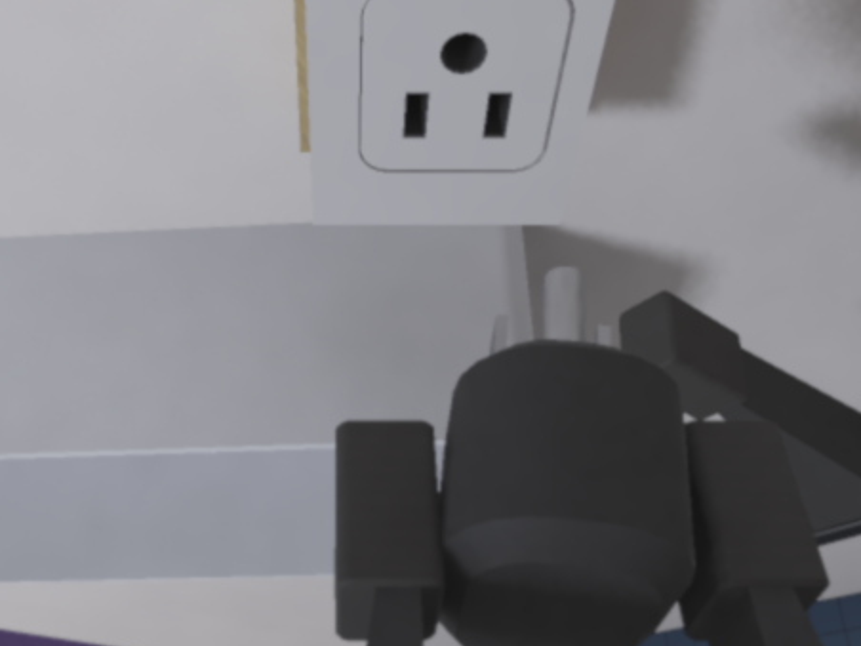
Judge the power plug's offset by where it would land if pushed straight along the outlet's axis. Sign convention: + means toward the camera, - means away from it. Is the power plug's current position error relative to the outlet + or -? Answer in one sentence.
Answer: The error is -.

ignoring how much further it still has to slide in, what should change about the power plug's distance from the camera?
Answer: make it closer

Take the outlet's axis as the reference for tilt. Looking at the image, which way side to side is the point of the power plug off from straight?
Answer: Right

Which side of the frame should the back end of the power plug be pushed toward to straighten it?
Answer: Right

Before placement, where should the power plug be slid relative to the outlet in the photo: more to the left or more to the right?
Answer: It should be slid more to the left.
